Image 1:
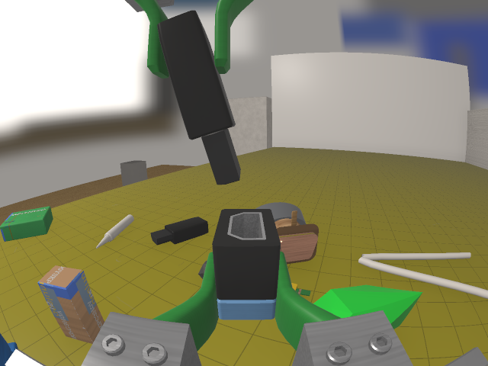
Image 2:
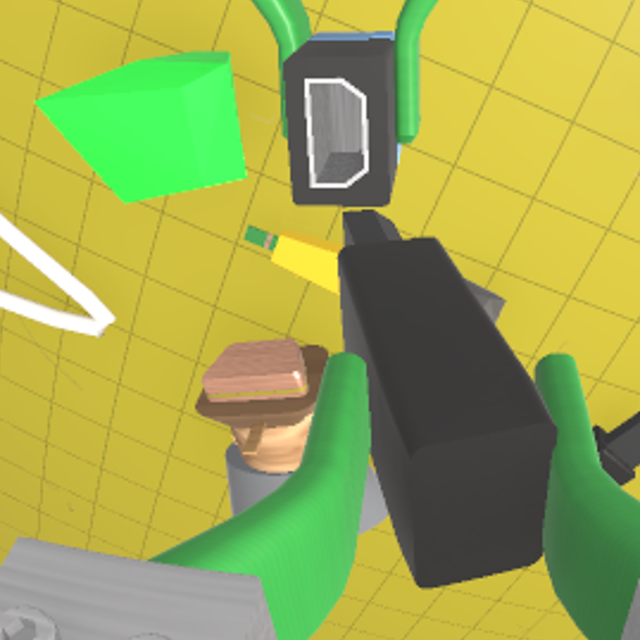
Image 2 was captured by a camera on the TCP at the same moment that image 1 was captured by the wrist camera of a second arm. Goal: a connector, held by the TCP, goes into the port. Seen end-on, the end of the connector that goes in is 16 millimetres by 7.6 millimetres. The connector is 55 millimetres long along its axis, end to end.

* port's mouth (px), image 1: x=246, y=224
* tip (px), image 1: x=229, y=177
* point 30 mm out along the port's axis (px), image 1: x=245, y=112
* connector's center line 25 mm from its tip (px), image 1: x=206, y=105
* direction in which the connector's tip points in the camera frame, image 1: [0.29, 0.93, 0.24]
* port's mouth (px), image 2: x=337, y=134
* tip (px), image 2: x=369, y=257
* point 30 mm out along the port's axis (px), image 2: x=299, y=207
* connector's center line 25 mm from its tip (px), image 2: x=406, y=343
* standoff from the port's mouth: 9 mm
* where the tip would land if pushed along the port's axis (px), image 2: x=375, y=231
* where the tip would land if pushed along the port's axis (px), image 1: x=230, y=204
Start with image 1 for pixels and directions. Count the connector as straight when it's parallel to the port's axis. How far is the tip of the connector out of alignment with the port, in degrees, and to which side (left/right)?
16.4 degrees, right
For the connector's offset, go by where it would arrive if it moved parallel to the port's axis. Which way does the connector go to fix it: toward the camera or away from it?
Toward the camera, 17 mm.
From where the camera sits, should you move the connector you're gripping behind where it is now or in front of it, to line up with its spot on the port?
In front
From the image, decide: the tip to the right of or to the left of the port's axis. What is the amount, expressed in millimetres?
5 mm left
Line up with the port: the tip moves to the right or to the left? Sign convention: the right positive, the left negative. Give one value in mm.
5
